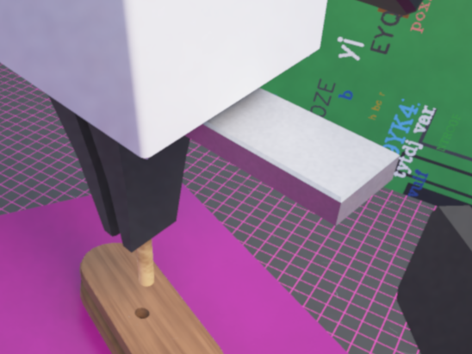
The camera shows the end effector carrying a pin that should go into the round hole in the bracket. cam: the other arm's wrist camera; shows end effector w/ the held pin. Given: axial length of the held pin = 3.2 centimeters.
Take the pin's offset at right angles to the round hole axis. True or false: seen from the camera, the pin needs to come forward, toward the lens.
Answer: False

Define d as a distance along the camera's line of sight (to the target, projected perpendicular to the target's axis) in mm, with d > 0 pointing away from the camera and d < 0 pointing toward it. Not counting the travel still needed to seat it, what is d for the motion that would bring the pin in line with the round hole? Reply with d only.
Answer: 2.7

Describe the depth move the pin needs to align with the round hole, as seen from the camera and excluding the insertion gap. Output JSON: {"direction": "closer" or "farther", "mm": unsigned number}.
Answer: {"direction": "farther", "mm": 2.7}

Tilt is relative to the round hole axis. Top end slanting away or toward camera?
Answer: toward

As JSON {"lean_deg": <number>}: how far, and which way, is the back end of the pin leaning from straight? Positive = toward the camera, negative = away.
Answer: {"lean_deg": 7.1}

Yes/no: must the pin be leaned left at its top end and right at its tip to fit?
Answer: no

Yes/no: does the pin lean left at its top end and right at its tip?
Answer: yes
